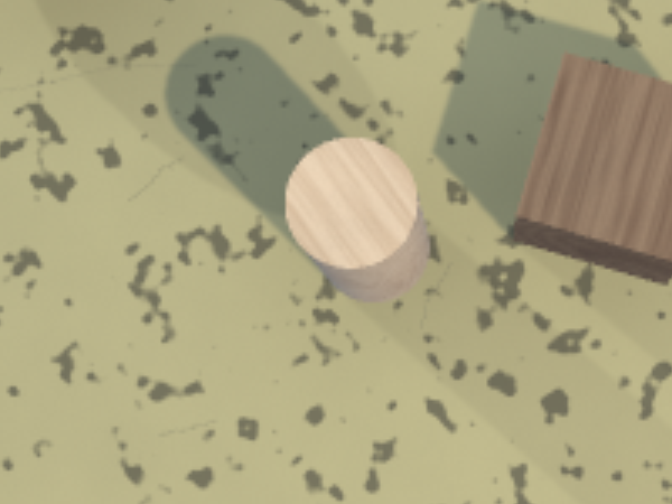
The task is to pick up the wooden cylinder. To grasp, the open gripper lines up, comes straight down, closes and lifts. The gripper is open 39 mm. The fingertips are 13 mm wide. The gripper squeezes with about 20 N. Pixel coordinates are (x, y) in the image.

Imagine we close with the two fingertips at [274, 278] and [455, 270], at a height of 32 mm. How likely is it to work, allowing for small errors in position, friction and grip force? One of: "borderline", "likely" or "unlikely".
borderline
